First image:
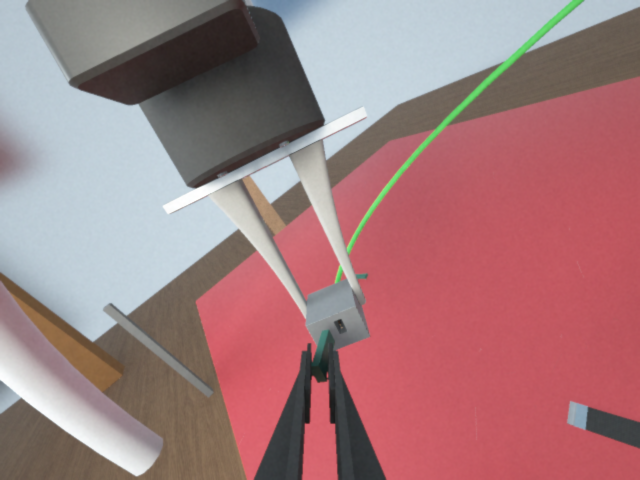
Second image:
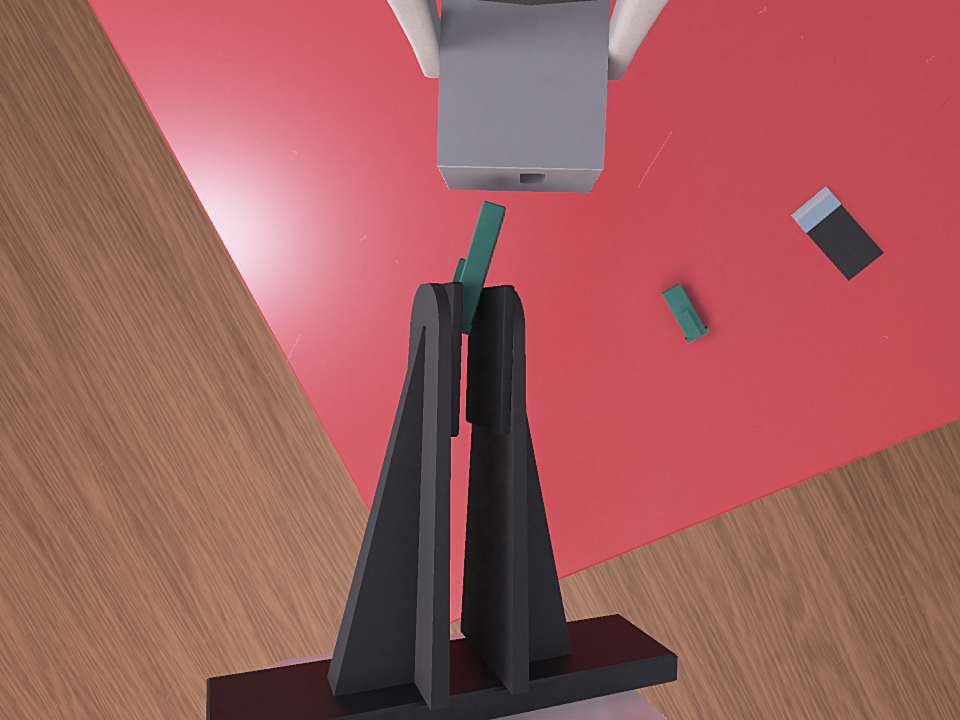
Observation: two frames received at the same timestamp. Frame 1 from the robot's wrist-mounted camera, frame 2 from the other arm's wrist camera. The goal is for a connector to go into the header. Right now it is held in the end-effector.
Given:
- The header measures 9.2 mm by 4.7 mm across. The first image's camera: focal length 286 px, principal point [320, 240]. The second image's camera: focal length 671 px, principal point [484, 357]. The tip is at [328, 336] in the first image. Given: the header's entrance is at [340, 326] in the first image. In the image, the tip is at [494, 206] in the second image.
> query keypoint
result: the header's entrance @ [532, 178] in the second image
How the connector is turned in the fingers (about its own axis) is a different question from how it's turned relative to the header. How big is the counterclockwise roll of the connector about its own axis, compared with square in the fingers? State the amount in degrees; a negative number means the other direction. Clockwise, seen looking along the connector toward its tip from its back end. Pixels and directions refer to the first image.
24
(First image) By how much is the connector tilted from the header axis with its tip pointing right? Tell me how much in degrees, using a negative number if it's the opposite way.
14
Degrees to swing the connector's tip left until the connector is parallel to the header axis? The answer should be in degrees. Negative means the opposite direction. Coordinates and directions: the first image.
14
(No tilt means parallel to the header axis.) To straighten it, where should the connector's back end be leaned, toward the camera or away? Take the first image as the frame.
It should be leaned toward the camera.
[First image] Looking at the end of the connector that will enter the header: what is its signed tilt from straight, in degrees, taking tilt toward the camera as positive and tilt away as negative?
5°
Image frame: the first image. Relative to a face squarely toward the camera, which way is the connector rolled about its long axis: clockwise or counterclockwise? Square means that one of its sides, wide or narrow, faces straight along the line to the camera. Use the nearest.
Counterclockwise
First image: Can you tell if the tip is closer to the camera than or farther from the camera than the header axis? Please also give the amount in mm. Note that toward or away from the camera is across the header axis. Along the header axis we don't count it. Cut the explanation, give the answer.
Farther, 1 mm
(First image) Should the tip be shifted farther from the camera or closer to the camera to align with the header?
Closer
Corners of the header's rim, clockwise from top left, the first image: [333, 321], [341, 318], [347, 331], [340, 334]
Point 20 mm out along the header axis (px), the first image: [343, 351]
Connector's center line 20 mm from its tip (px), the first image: [320, 365]
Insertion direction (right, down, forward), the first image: [-0.01, -0.32, 0.95]
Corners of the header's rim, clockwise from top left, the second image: [520, 173], [545, 173], [543, 183], [519, 183]
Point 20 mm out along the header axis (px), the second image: [528, 282]
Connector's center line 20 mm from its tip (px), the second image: [465, 306]
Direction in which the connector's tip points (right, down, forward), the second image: [0.29, -0.95, -0.07]
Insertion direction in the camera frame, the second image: [0.03, -1.00, -0.06]
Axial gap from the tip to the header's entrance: 6 mm
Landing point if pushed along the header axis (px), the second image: [495, 176]
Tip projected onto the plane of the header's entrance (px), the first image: [328, 329]
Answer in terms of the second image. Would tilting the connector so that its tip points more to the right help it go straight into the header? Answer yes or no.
no
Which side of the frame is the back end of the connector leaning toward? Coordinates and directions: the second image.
Left
